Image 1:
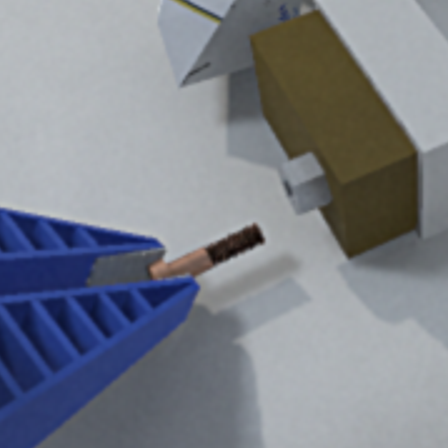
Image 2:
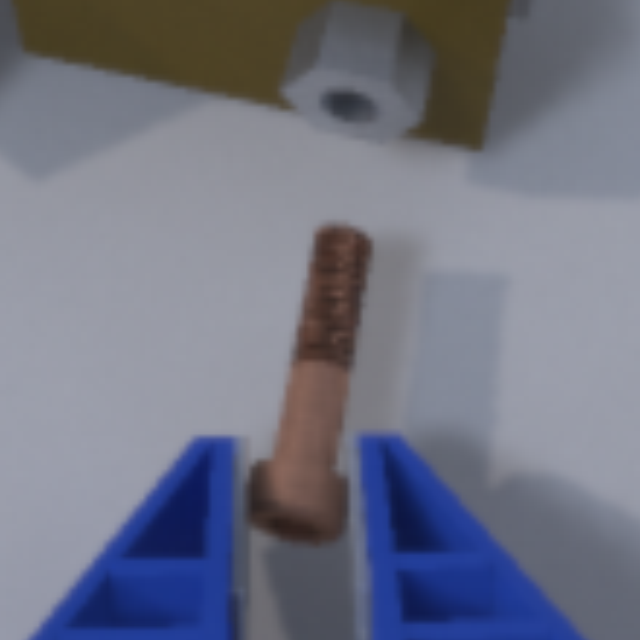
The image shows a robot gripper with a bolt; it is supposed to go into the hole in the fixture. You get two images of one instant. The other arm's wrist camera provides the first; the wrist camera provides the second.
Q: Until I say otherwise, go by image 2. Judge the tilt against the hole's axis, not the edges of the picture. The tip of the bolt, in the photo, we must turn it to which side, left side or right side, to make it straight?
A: right
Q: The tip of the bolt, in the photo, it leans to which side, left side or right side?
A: left
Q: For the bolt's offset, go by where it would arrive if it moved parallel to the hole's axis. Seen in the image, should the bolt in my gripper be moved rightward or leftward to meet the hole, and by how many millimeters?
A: Leftward, 2 mm
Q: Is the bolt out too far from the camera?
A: Yes
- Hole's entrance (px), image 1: (289, 191)
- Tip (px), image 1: (260, 232)
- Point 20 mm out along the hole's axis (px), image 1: (195, 230)
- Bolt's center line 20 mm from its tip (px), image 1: (170, 275)
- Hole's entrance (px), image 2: (350, 106)
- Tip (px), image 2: (344, 237)
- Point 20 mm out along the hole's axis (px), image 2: (294, 334)
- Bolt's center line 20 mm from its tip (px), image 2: (301, 478)
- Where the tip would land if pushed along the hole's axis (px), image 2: (363, 154)
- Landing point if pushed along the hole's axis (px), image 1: (295, 217)
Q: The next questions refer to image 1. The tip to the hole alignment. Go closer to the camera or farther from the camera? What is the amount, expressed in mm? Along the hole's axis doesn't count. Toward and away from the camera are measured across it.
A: Closer, 5 mm
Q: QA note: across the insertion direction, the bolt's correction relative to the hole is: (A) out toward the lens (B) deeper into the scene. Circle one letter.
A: A
